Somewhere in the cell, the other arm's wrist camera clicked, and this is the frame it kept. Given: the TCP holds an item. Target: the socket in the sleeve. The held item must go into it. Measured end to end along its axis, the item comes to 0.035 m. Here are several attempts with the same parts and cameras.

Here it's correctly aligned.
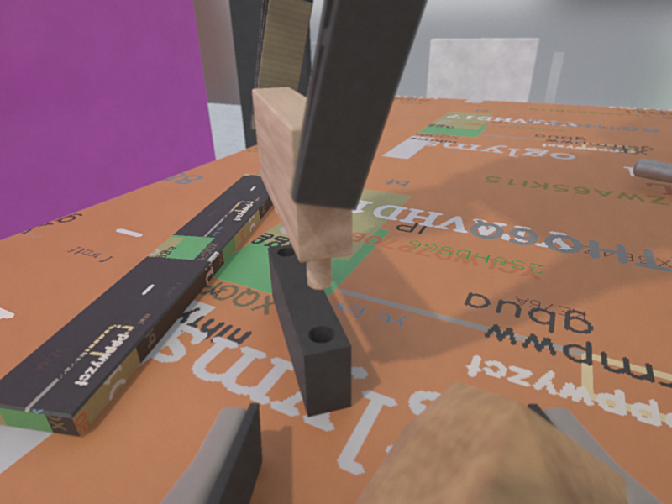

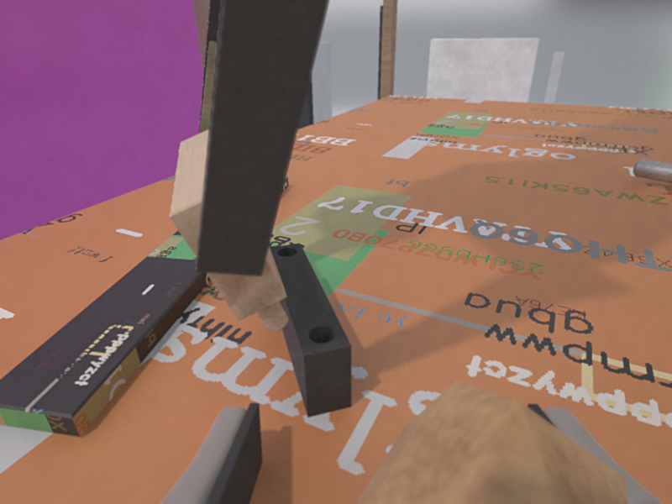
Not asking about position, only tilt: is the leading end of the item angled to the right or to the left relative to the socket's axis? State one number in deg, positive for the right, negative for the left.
20
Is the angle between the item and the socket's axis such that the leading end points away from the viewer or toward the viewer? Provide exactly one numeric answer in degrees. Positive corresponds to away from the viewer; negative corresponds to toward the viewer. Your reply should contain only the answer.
2
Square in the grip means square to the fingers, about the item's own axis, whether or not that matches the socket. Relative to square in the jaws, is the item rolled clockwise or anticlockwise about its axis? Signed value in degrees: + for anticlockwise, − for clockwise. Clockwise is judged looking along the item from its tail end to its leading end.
0
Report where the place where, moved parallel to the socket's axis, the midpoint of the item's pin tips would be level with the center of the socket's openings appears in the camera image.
x=266, y=292
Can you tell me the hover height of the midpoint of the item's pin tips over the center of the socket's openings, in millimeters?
4.7 mm
